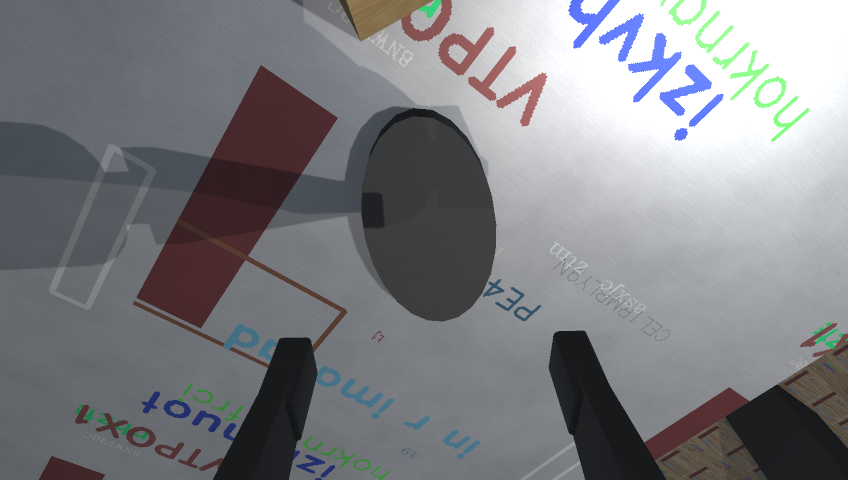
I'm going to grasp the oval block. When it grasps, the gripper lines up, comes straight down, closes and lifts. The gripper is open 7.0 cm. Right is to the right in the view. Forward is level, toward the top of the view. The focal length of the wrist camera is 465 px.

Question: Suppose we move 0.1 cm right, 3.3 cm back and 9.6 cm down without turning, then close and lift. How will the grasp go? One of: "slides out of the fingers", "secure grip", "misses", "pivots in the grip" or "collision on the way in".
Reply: secure grip

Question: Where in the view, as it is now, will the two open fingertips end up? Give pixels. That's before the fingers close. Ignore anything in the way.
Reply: [362, 266] and [499, 262]

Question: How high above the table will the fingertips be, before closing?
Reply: 0.6 cm
